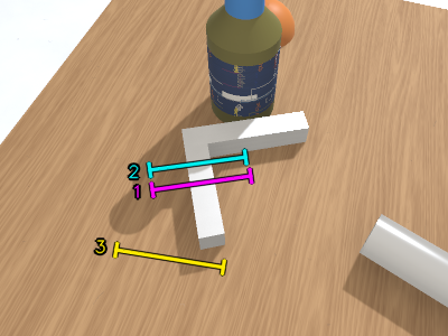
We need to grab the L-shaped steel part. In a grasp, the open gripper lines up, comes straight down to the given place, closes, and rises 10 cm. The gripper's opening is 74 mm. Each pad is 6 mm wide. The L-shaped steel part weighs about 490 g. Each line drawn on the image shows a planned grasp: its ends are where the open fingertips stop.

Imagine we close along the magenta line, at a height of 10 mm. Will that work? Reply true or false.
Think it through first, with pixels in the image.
Open fingertips: (152, 190) and (250, 175)
Way in: clear.
The fingers overlap it by 10 mm from their tips.
Width at the pads: 17 mm
Once gripped, the pads press on it head-on.
Weight: about 490 g
Center of mass: (229, 159), 29 mm horizontally from the middle of where it's gripped
The pads can hold that.
Answer: true
